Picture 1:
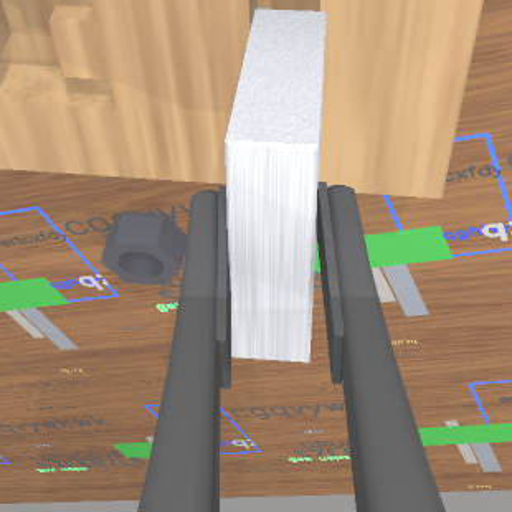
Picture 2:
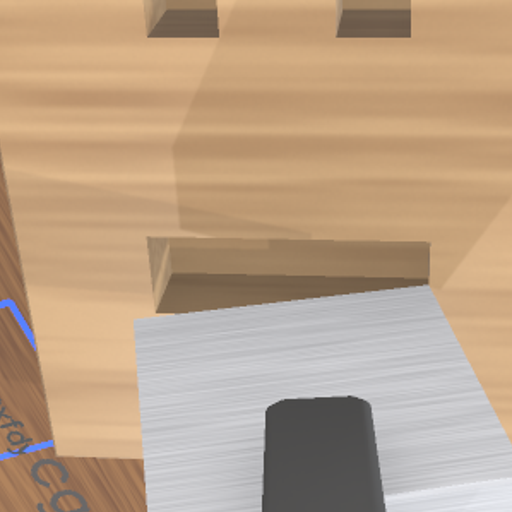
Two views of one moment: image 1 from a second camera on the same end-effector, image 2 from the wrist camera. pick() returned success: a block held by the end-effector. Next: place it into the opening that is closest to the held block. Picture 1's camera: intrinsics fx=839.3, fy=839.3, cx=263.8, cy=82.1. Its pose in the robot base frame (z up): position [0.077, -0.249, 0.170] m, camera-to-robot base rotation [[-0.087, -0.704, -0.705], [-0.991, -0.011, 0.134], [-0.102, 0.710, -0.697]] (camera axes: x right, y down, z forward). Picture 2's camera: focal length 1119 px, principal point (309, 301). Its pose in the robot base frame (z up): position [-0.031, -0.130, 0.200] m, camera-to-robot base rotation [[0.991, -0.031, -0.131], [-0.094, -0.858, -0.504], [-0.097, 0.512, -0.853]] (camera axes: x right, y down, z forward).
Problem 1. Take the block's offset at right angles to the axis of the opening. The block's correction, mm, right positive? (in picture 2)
-1.6 mm
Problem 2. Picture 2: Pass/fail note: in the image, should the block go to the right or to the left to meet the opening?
To the left
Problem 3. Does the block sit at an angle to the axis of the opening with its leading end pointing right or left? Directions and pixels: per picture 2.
left
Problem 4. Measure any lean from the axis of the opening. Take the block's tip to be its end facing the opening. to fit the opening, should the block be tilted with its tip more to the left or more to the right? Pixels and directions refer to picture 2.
right
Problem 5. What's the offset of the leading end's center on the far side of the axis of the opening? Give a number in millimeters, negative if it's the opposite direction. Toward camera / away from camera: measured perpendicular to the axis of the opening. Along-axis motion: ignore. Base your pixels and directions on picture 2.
+2.0
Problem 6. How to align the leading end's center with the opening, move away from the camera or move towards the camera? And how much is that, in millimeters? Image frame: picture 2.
towards, 2.0 mm
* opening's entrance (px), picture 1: (284, 62)
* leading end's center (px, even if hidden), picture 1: (289, 108)
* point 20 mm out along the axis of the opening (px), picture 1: (277, 125)
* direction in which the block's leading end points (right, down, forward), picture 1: [0.09, -0.50, 0.86]
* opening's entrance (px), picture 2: (288, 278)
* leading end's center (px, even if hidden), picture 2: (284, 337)
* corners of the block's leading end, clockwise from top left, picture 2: (136, 319), (424, 286), (423, 354), (145, 388)
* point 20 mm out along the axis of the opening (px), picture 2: (274, 339)
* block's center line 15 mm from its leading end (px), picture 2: (299, 389)
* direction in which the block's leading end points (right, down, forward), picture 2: [-0.17, -0.51, 0.84]
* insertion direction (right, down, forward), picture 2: [0.10, -0.51, 0.85]
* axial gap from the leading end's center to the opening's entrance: 15.9 mm
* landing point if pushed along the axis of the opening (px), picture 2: (295, 290)
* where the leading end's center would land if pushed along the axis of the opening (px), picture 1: (294, 59)
